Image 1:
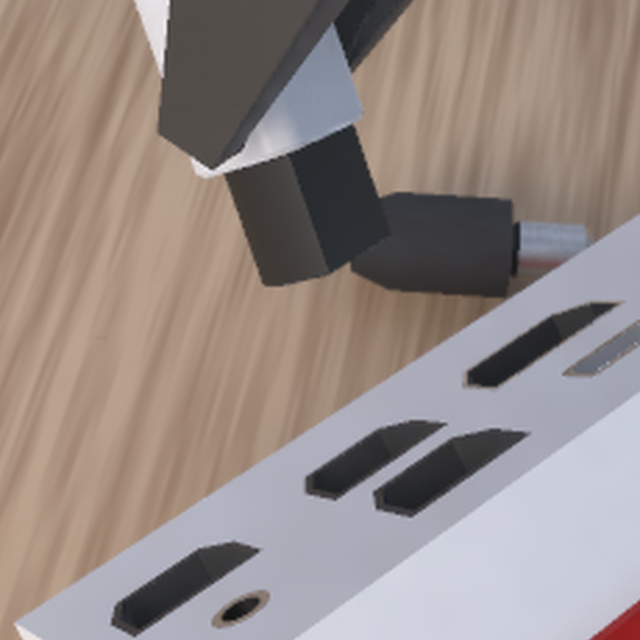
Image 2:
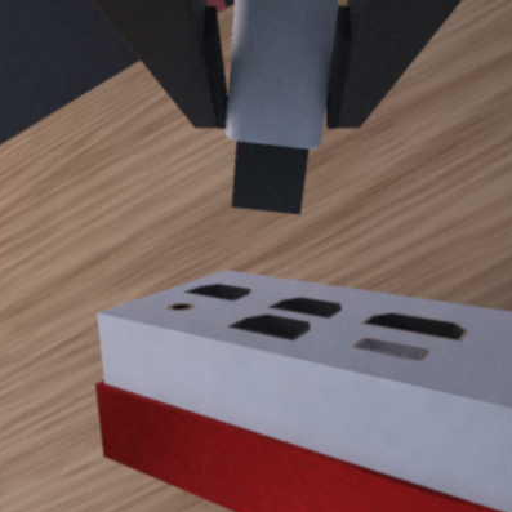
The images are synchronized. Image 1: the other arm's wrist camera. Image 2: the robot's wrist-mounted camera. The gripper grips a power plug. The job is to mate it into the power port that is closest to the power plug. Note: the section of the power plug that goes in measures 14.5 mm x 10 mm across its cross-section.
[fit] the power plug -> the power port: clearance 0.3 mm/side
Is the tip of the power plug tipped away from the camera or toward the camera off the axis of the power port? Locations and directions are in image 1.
Toward

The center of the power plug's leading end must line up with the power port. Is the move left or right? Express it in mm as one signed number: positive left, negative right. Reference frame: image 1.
-1.8

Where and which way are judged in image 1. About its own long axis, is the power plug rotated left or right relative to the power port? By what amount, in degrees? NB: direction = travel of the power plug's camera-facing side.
Right, 31 degrees

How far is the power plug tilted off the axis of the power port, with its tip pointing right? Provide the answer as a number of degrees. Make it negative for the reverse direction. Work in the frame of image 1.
-7

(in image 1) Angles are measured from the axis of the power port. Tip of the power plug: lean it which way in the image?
Right
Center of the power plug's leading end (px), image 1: [324, 264]
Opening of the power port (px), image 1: [441, 469]
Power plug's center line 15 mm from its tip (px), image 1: [278, 133]
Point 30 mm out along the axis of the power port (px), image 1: [325, 230]
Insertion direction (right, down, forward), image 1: [0.44, 0.89, 0.15]
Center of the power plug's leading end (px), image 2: [266, 207]
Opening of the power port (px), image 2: [273, 325]
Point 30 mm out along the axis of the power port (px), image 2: [273, 192]
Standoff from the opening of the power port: 26.8 mm
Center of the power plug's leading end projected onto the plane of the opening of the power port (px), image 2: [267, 323]
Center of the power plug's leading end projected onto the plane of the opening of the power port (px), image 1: [428, 478]
